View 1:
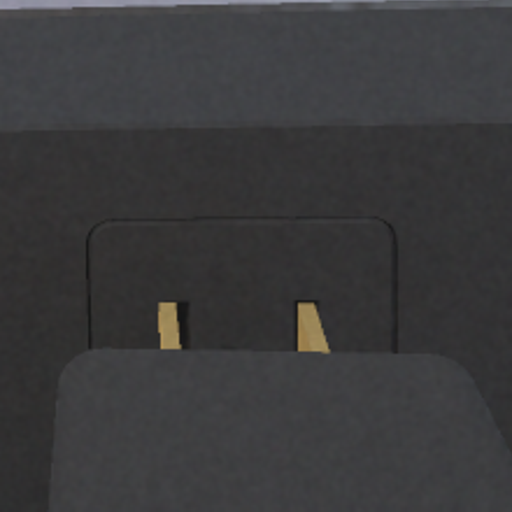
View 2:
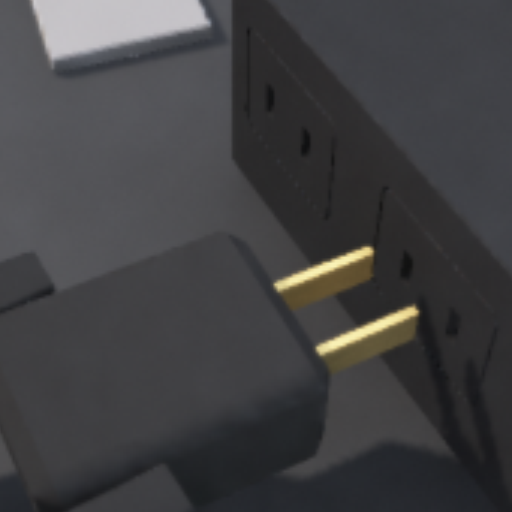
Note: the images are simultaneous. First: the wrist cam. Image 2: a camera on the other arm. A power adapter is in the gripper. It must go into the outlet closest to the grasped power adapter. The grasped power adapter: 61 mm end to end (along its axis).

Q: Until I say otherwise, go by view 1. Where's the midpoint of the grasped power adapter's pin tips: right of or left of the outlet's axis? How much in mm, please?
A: Left, 0.5 mm
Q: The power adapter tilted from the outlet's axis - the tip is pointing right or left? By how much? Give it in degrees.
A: Right, 2°
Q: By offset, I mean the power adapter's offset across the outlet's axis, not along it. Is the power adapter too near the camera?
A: Yes
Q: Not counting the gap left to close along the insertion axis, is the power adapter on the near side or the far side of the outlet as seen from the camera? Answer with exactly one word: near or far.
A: near
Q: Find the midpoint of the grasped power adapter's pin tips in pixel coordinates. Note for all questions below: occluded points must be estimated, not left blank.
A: (236, 332)
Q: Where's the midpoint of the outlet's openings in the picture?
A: (242, 335)
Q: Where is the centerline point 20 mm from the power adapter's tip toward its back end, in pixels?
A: (263, 475)
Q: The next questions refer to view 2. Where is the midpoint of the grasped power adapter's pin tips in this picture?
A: (393, 291)
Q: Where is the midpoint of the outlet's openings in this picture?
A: (429, 297)
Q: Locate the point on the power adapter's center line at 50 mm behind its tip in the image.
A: (82, 419)
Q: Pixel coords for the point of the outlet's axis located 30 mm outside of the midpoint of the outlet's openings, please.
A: (258, 376)
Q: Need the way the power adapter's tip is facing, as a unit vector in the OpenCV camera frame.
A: [0.85, -0.35, 0.40]
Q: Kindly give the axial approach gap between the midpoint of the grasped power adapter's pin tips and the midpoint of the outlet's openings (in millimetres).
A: 6.2 mm
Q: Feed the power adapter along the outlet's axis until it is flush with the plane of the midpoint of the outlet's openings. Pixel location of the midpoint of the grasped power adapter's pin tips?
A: (427, 275)
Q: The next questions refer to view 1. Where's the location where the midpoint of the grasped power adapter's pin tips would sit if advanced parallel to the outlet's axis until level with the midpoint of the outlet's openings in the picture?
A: (227, 298)
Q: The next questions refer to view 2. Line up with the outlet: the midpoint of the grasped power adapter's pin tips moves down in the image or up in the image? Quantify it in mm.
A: Down, 3.2 mm
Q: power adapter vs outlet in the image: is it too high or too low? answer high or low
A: high
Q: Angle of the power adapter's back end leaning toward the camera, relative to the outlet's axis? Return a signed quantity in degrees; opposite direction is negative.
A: -1
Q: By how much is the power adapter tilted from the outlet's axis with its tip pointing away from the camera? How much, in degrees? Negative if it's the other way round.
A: -1
